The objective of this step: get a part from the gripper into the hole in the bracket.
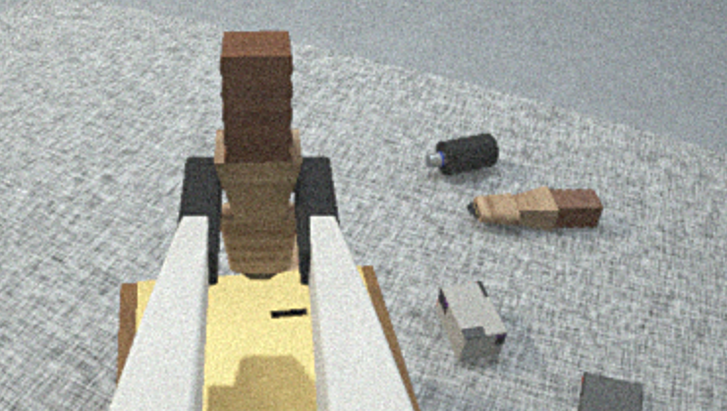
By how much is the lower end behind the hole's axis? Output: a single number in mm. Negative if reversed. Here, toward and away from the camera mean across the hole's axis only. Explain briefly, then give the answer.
Lower end at [260, 278], hole at [289, 313]
Gap along the axis ≈ 26.4 mm
Pushed straight in, it lands at [259, 333]
Its miss has a component of 21.4 px toward the viewer
Scale that way ≈ 2.16 px/mm
Offset = 21.4 / 2.16 = 9.9 mm
Answer: -9.9
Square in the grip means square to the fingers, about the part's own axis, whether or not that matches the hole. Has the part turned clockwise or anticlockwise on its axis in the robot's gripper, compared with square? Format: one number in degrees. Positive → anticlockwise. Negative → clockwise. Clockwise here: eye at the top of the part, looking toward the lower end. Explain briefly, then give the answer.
Across its lower end, its midline runs from [250, 278] to [269, 278]
Square in the fingers, that would run from [250, 278] to [269, 278]
So it's rolled about 0°
Answer: 0
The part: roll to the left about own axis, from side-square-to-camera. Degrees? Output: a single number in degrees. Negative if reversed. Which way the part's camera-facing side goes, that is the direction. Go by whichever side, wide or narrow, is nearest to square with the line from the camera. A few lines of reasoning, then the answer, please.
Across its lower end, its midline runs from [250, 278] to [269, 278]
Square to the camera, that would run from [250, 278] to [269, 278]
So it's rolled about 0°
Answer: 0
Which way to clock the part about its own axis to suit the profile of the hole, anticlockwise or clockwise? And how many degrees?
Anticlockwise, 6°
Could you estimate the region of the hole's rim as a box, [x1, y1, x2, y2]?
[271, 309, 306, 317]
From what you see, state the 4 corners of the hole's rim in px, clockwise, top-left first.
[271, 312], [305, 309], [306, 314], [272, 317]
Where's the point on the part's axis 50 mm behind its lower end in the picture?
[257, 145]
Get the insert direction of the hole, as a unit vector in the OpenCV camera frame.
[0.00, 0.83, 0.56]
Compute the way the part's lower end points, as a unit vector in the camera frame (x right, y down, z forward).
[0.02, 0.83, 0.56]
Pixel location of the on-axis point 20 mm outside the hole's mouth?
[291, 272]
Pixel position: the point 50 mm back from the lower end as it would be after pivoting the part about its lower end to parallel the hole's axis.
[261, 145]
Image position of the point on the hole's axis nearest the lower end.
[291, 258]
